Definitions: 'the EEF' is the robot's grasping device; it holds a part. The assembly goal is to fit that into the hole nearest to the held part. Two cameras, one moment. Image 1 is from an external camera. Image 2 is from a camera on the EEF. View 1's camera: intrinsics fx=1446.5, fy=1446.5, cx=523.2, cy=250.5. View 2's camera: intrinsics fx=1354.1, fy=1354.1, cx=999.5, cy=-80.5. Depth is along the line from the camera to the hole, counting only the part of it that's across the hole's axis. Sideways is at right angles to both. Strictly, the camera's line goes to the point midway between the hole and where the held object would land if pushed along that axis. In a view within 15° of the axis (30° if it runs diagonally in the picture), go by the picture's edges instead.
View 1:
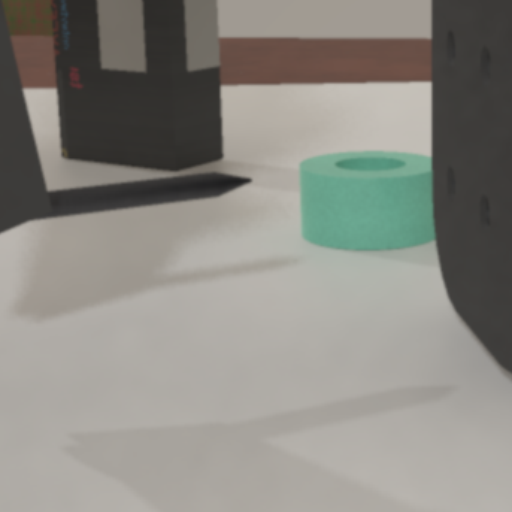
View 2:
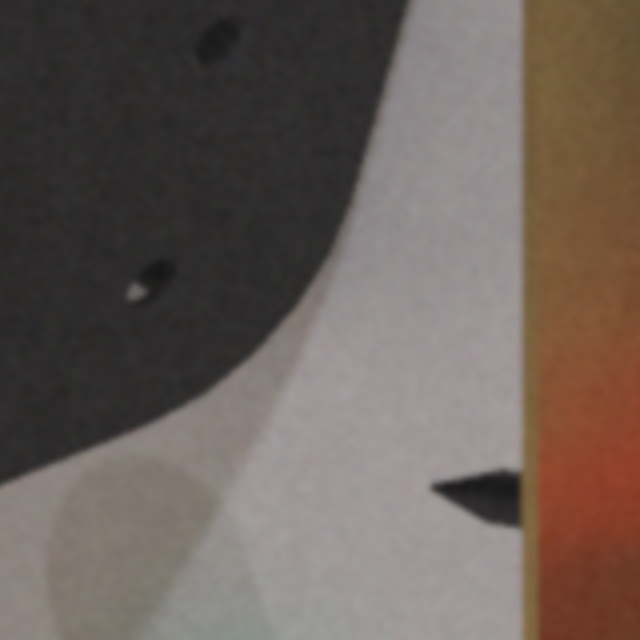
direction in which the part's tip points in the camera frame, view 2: [-0.96, 0.00, 0.29]
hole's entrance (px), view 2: [159, 285]
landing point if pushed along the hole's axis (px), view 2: [135, 319]
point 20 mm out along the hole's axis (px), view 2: [348, 390]

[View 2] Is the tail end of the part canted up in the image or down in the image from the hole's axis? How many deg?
up, 16 deg
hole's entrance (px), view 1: [451, 183]
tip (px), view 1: [251, 180]
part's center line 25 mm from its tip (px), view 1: [88, 199]
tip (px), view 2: [431, 486]
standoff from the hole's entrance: 30.3 mm
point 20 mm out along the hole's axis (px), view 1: [322, 189]
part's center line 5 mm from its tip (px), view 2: [488, 495]

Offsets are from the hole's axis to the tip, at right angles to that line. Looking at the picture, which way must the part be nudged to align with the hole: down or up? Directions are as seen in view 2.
Up
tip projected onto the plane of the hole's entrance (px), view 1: [447, 171]

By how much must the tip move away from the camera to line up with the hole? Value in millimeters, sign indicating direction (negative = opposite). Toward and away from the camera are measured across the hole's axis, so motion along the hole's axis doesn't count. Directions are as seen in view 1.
-2.3
